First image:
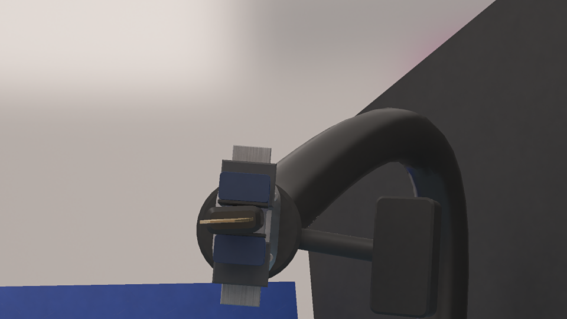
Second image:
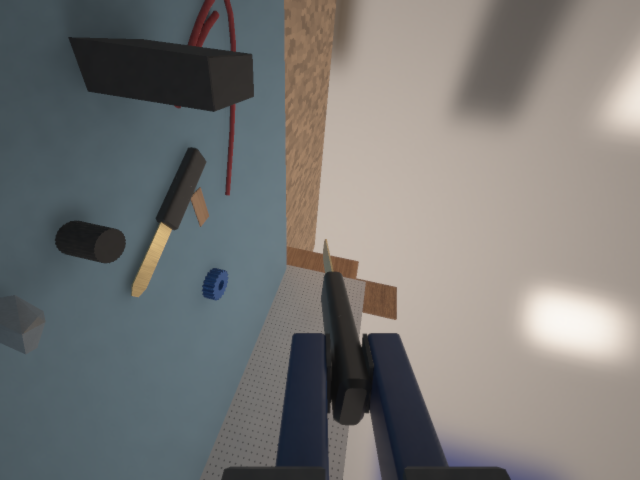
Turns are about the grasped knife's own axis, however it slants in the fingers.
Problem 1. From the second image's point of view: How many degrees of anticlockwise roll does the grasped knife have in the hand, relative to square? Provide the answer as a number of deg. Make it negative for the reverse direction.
-6.6
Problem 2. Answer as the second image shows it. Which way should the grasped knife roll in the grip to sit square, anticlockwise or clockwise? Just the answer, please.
Anticlockwise
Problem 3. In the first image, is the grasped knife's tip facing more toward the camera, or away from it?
Toward
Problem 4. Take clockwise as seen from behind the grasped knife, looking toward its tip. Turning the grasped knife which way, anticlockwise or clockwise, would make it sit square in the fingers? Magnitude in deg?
6.6° anticlockwise
